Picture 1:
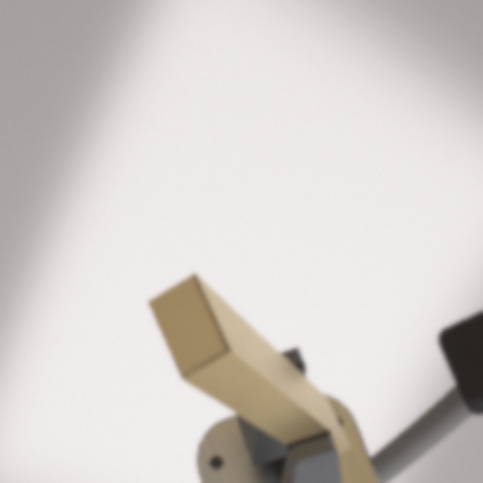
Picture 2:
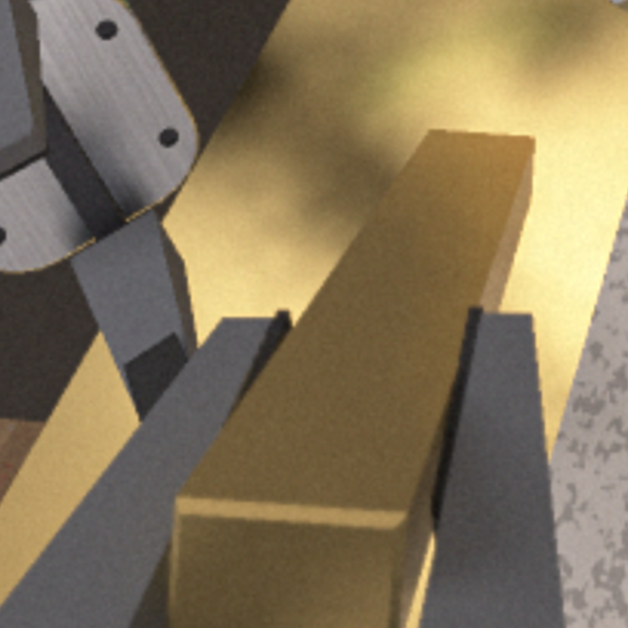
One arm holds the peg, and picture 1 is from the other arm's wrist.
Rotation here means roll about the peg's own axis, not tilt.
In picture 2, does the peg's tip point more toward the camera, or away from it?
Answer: away
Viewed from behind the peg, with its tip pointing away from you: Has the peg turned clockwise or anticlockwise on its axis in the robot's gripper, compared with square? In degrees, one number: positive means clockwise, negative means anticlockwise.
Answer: 5
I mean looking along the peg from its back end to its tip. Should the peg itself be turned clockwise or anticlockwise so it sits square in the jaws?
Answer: anticlockwise
